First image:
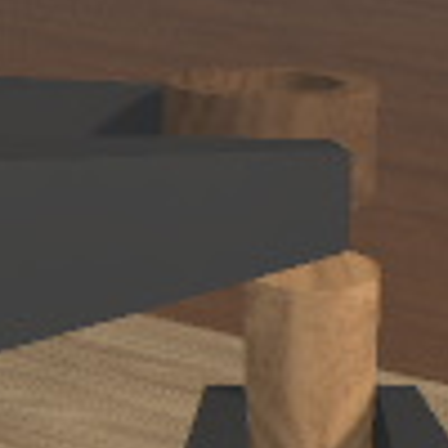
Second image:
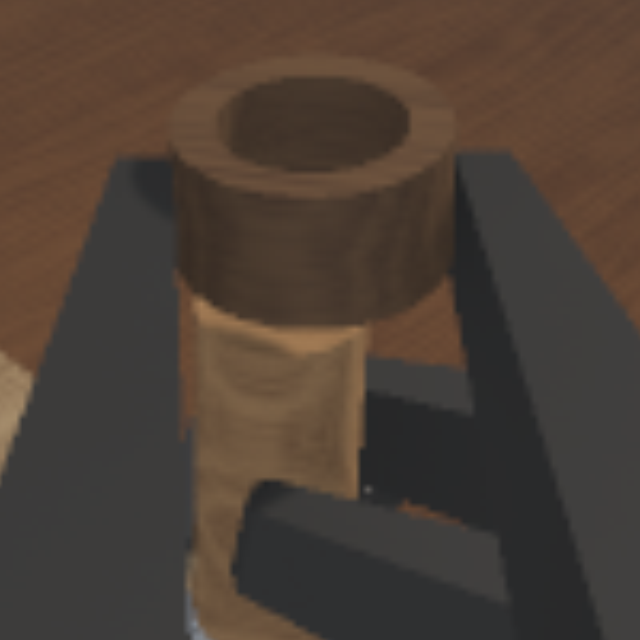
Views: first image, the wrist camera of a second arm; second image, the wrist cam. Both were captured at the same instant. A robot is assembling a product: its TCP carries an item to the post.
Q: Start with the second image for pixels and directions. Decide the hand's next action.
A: Tilt the item's back end 3° right, pivoting on its leading end. Move the item 3.1 mm left and 7.4 mm away from the camera. Then slide it straight on.
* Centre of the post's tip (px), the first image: (312, 268)
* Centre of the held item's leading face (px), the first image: (268, 194)
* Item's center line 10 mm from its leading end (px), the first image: (270, 117)
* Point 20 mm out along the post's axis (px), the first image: (316, 121)
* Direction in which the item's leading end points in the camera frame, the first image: [-0.01, 0.97, 0.23]
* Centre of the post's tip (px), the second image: (281, 302)
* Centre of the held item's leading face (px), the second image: (314, 252)
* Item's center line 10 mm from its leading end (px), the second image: (313, 164)
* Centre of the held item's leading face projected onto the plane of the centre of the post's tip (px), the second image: (310, 347)
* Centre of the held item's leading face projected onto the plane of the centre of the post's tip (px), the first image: (266, 280)
